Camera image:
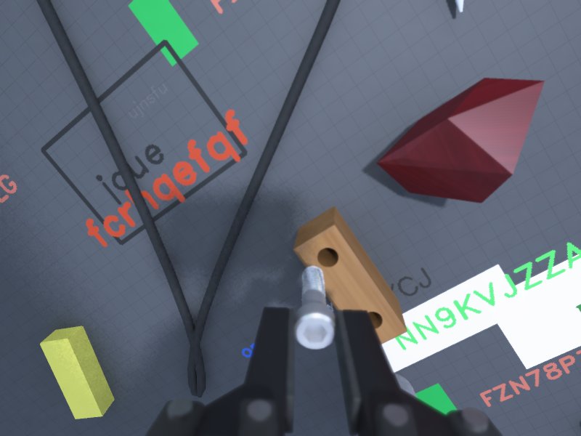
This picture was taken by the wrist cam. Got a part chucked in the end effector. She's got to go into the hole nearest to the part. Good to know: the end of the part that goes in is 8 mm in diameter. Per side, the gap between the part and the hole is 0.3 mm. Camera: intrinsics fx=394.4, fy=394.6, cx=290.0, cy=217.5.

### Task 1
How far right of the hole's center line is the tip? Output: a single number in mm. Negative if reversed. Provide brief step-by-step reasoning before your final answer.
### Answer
Tip at (312, 275), hole at (327, 257)
Gap along the axis ≈ 17.4 mm
Pushed straight in, it lands at (315, 256)
Its miss has a component of 12.9 px left
Scale that way ≈ 2.44 px/mm
Offset = 12.9 / 2.44 = 5.3 mm
=> -5.3
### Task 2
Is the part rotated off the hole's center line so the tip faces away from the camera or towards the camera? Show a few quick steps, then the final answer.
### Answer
Tip at (312, 275)
30 mm back along its center line: (314, 323)
If it were straight, that would be at (307, 319)
The difference has a component of 2.8 px away from the camera
At about 2.91 px/mm, that's 2.8 / 2.91 = 1.0 mm
Its tail end leans asin(1.0 / 30) = 2° that way, so its tip points towards the camera
=> Towards
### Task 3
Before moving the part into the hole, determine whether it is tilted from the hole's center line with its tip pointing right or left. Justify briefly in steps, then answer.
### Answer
Tip at (312, 275)
30 mm back along its center line: (314, 323)
If it were straight, that would be at (307, 319)
The difference has a component of 7.8 px right
At about 3.36 px/mm, that's 7.8 / 3.36 = 2.3 mm
Its tail end leans asin(2.3 / 30) = 4° that way, so its tip points left
=> Left
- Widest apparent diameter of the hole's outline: 21 px
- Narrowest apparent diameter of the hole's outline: 19 px
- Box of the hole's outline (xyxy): [317, 247, 338, 267]
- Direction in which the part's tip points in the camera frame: [0.03, -0.35, 0.94]
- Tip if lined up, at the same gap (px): (327, 276)
